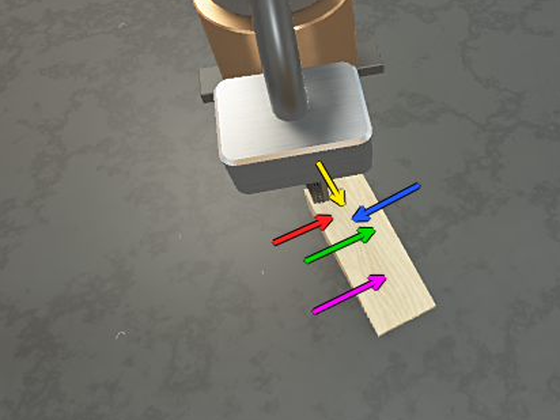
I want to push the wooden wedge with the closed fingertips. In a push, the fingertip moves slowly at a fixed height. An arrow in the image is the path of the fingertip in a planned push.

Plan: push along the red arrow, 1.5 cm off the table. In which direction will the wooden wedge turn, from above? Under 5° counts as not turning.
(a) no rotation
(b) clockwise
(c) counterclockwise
b
